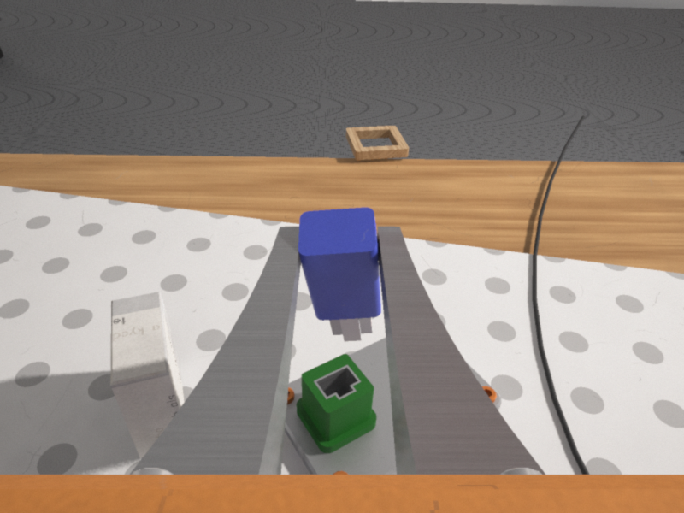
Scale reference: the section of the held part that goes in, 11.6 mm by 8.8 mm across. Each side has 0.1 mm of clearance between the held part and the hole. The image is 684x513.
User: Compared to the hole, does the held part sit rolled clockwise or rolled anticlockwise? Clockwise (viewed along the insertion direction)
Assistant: clockwise

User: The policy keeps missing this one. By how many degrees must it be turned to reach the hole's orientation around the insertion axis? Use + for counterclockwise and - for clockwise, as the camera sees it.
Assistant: 32°

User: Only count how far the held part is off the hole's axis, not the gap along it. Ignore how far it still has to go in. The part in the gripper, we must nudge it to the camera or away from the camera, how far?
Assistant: To the camera, 1.2 mm.

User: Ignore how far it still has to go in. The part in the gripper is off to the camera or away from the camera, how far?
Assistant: Away from the camera, 1.2 mm.

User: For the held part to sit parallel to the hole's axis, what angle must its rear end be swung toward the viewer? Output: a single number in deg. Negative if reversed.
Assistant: -16

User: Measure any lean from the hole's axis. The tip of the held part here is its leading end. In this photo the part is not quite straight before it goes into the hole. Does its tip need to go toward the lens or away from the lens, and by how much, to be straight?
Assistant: Toward the lens, 16°

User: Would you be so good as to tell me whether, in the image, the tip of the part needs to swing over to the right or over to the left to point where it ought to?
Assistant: It needs to swing 6° over to the left.

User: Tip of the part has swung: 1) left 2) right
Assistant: 2

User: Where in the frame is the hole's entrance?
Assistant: (337, 381)

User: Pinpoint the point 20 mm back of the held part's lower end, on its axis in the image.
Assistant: (346, 289)

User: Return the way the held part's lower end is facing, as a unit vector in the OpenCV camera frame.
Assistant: [0.09, 0.58, 0.81]

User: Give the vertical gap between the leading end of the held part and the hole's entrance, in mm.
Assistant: 25.8

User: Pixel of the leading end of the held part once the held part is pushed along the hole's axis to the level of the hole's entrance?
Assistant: (349, 379)

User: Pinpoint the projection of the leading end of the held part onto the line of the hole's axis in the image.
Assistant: (339, 326)
